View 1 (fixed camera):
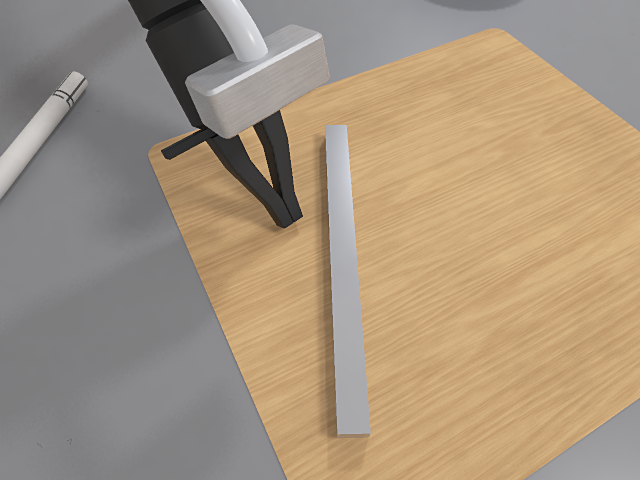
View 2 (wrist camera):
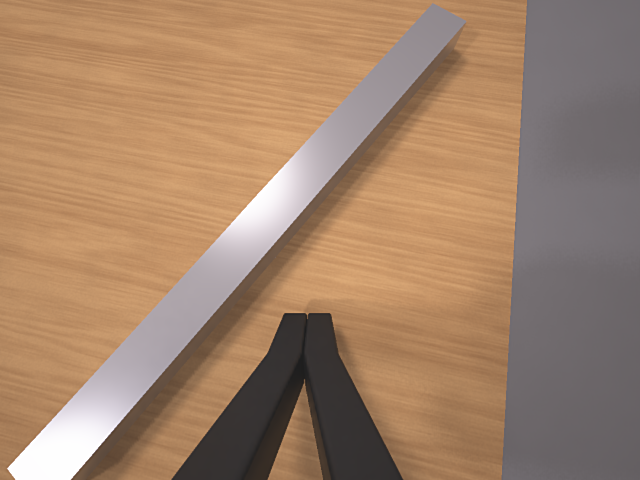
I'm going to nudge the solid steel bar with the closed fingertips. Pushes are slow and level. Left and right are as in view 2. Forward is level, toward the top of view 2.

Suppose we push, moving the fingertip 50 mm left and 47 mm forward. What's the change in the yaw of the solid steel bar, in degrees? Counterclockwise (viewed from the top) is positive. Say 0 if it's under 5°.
-25

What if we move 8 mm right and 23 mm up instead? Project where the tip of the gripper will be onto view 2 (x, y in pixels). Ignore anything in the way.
(332, 332)

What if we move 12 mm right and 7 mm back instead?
(342, 348)
